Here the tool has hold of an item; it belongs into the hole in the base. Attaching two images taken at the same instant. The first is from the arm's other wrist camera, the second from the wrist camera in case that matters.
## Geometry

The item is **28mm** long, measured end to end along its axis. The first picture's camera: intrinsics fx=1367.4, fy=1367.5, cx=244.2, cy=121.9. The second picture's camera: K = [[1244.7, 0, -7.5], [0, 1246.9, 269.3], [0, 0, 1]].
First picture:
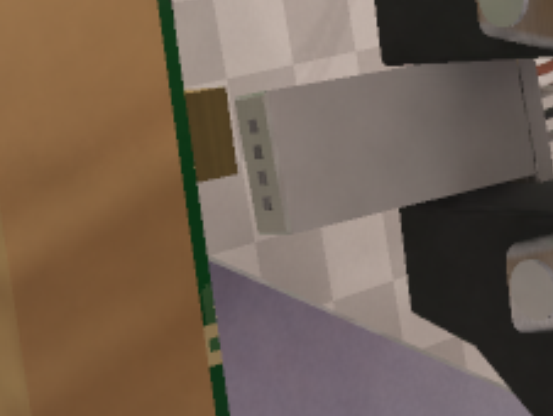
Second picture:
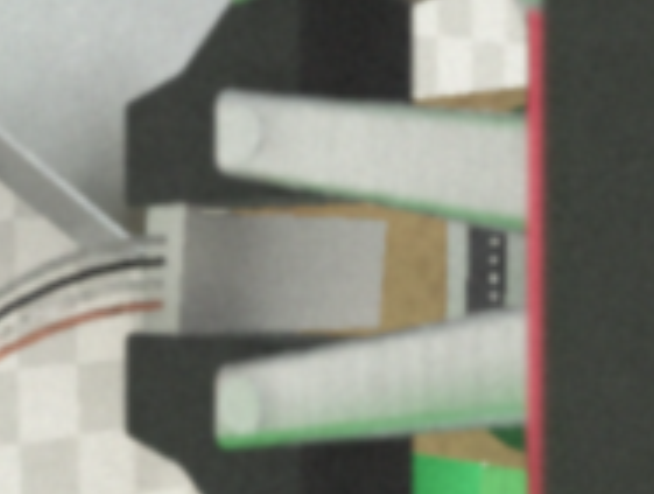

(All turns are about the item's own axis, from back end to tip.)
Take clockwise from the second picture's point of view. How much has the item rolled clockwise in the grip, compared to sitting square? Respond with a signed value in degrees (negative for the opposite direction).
5.1

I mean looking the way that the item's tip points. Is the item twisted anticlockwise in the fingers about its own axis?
No

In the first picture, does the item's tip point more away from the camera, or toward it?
Toward
